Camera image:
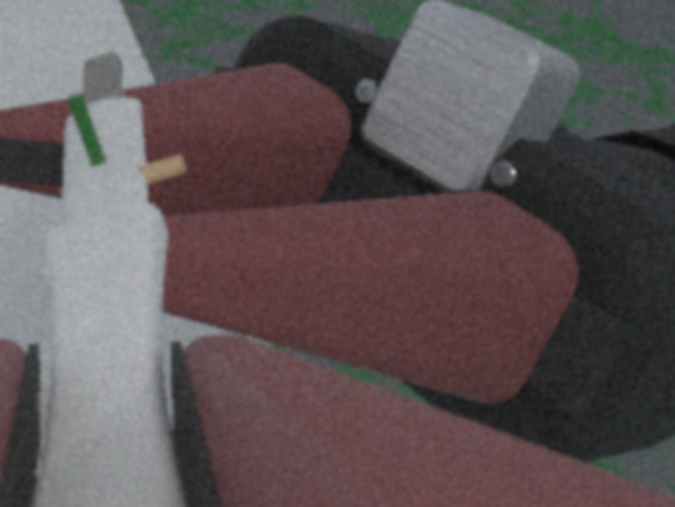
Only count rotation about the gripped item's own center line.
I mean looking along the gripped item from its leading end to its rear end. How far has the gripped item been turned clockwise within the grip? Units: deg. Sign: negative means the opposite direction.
17
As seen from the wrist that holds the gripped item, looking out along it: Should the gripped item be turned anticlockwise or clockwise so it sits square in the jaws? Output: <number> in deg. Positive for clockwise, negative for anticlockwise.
17
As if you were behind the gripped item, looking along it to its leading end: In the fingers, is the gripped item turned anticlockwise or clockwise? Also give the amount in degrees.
anticlockwise, 17°
